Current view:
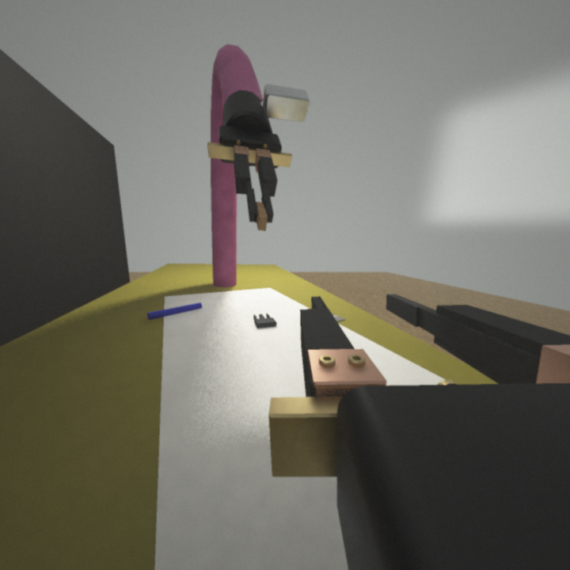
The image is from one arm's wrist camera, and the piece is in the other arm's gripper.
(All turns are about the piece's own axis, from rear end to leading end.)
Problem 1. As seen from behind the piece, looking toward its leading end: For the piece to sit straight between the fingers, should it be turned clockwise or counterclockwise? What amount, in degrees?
4° clockwise
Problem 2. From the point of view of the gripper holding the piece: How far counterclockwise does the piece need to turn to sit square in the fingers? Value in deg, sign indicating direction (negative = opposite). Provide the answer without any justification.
-4
